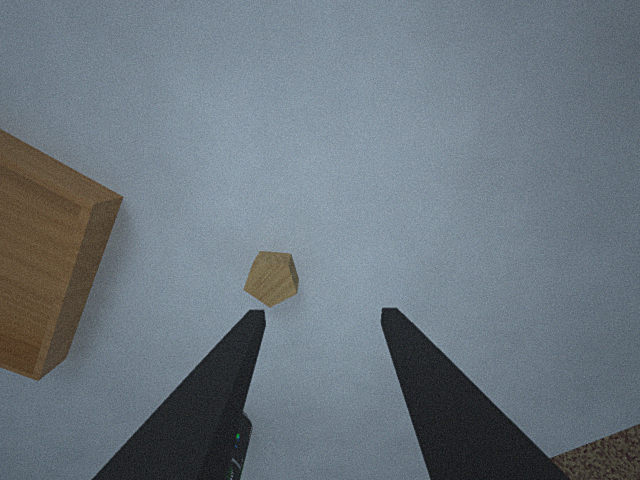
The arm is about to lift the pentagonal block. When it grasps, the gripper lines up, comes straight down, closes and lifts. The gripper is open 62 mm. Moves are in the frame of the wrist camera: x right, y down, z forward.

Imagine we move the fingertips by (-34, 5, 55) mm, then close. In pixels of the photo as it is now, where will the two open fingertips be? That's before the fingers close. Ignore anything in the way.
(238, 298) and (318, 297)

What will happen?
A finger catches its edge, and pushes it aside.

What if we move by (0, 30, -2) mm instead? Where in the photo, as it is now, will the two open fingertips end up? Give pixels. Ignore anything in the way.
(264, 374) and (382, 372)

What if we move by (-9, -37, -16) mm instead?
(237, 247) and (370, 245)
